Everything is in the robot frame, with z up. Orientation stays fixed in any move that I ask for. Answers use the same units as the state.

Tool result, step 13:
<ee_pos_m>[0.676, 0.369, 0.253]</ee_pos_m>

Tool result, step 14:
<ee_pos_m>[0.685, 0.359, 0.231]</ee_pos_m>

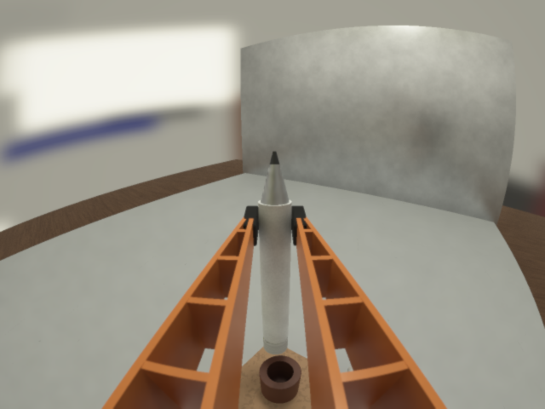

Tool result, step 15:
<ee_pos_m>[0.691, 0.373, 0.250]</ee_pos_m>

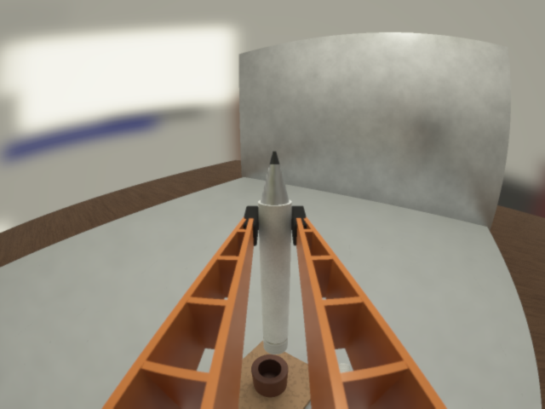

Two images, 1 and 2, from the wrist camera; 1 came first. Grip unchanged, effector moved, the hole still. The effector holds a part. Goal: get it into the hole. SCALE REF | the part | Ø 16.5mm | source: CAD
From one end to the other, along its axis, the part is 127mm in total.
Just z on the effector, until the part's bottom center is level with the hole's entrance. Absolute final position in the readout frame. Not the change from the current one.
[0.691, 0.373, 0.220]

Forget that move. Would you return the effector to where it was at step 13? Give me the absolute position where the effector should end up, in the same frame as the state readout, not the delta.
[0.676, 0.369, 0.253]
